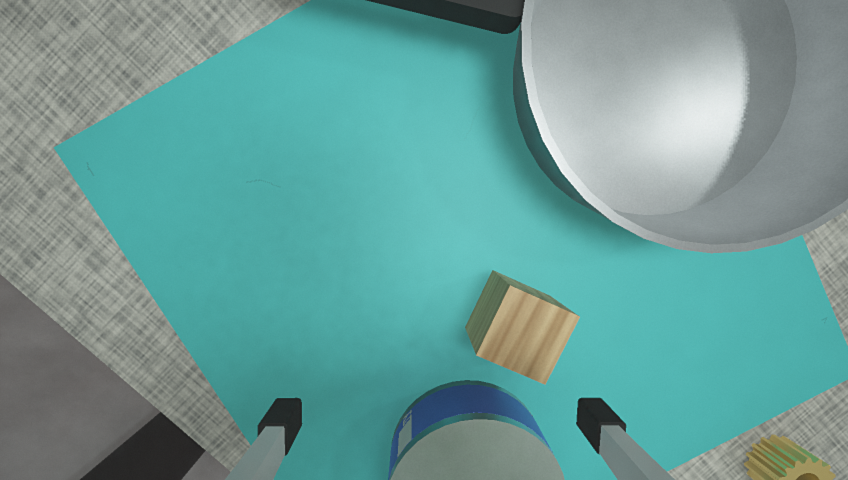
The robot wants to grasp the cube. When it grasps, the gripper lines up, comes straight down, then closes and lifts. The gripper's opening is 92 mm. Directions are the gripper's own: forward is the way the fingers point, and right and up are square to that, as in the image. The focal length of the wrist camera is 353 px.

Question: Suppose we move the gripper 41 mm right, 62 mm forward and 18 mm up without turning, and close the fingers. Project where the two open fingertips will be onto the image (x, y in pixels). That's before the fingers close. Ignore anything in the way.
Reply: (422, 305) and (602, 306)

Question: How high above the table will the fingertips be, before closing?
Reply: 11 mm

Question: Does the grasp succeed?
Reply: Yes

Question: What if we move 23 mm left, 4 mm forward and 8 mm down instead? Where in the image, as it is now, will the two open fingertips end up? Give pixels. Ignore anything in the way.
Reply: (238, 426) and (505, 425)

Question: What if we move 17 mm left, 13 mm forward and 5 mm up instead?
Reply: (267, 376) and (516, 377)

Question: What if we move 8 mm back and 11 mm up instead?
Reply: (293, 392) and (589, 392)

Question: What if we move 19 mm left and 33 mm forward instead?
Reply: (280, 364) and (496, 365)

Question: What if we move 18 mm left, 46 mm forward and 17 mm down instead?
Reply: (295, 386) and (492, 386)

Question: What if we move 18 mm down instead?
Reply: (303, 462) and (572, 460)
